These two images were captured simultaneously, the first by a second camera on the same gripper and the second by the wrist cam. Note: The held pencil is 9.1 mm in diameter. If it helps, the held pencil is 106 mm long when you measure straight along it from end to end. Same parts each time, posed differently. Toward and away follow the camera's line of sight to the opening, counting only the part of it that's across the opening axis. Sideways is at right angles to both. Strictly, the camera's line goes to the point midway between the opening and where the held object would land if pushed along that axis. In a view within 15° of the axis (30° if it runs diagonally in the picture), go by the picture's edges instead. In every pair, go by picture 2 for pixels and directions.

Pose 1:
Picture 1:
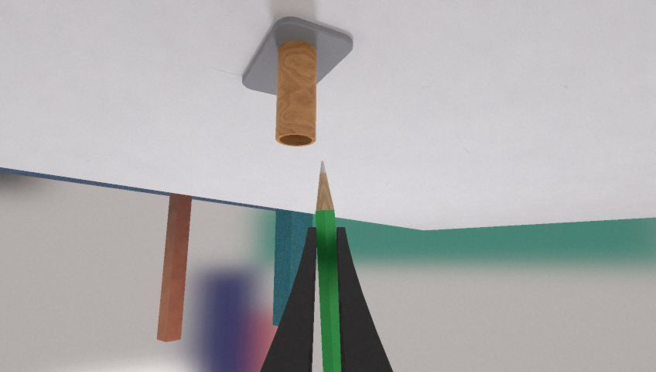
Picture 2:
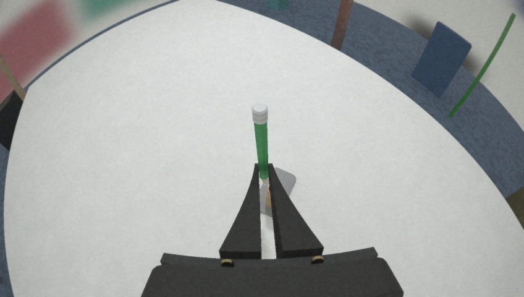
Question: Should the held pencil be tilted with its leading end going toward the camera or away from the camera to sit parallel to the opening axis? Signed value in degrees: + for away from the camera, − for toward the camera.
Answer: -1

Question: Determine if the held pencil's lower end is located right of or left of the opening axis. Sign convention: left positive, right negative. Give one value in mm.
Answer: 11.3

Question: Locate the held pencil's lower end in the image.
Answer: (264, 184)

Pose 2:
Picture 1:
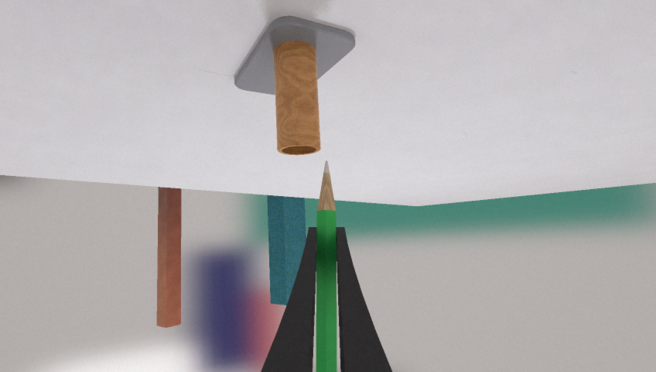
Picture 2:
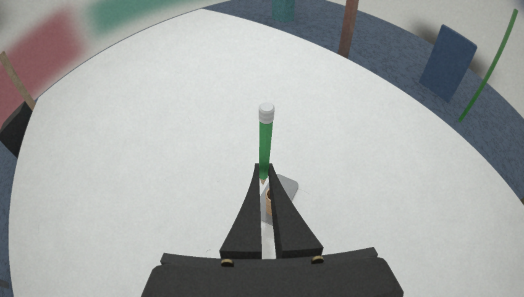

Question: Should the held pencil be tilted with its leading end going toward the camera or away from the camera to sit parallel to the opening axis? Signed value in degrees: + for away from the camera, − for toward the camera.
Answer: -4

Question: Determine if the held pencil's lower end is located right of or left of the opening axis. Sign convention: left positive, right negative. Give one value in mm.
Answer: 11.0

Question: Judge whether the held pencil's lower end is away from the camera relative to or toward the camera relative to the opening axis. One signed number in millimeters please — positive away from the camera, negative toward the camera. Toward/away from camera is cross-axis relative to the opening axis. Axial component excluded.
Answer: 8.7

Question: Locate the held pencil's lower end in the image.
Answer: (262, 185)

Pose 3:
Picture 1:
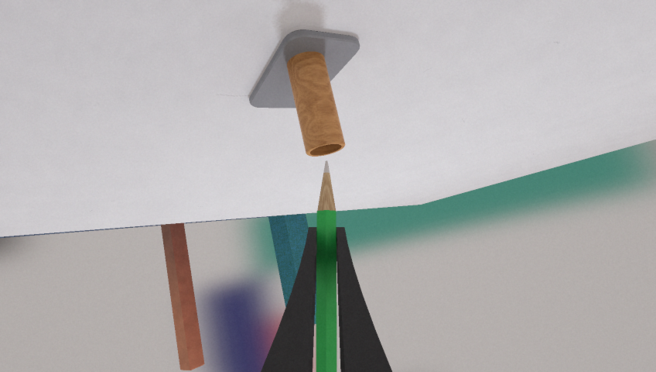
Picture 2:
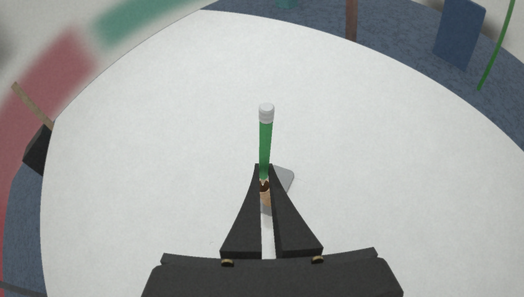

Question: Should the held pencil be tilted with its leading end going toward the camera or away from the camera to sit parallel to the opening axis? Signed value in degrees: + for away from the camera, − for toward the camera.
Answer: -6

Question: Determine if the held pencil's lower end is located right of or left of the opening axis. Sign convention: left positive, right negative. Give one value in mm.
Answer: -0.2

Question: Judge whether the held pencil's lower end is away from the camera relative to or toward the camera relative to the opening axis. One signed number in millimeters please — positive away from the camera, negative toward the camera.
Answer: -1.7

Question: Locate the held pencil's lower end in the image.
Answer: (262, 185)

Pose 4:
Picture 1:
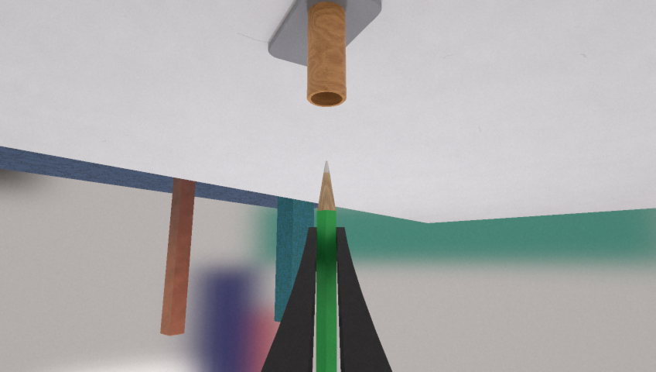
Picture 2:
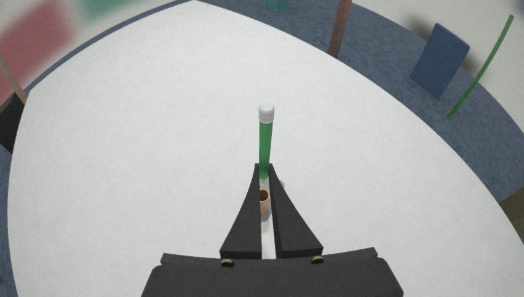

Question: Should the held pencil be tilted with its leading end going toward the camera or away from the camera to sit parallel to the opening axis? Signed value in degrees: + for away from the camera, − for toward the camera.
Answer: 0

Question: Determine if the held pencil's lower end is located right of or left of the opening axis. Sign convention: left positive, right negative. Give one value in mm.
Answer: 0.0

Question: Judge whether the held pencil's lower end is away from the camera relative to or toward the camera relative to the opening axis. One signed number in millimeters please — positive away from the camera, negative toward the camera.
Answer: 0.0

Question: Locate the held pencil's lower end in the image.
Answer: (262, 185)

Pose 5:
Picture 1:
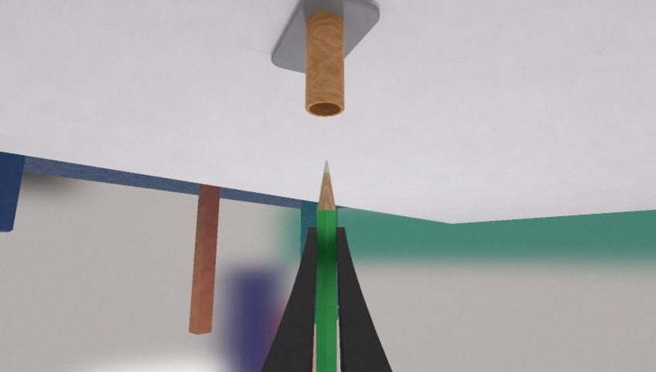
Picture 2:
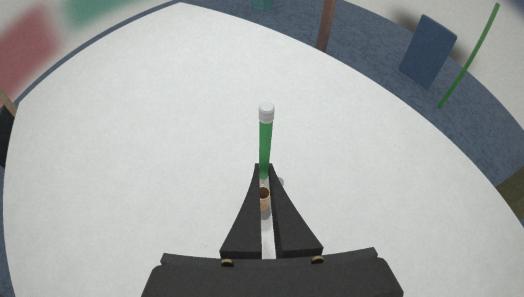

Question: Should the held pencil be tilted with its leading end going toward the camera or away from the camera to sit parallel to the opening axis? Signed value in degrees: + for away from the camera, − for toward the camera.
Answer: 0

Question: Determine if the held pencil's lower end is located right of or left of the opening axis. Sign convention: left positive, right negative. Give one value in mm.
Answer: 0.6

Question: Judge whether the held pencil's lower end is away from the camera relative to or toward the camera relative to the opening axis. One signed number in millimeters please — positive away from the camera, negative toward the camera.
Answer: -1.4

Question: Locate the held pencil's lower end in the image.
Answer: (262, 185)
